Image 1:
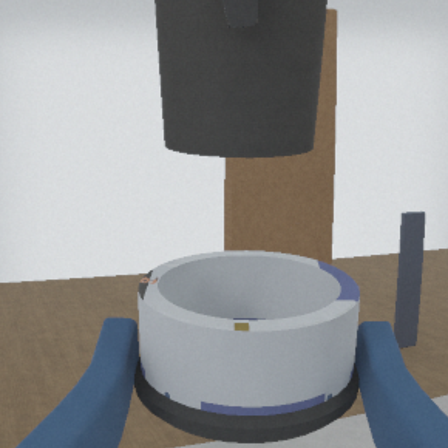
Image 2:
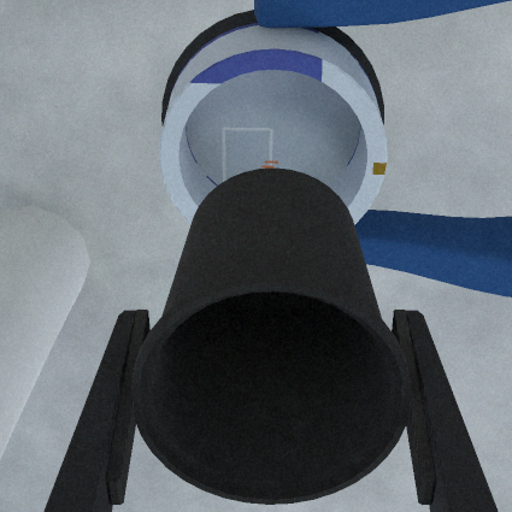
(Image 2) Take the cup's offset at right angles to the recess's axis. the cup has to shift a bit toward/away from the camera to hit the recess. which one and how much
toward, 3 mm
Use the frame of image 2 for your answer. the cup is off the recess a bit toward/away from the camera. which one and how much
away, 3 mm
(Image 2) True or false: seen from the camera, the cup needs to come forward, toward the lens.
True
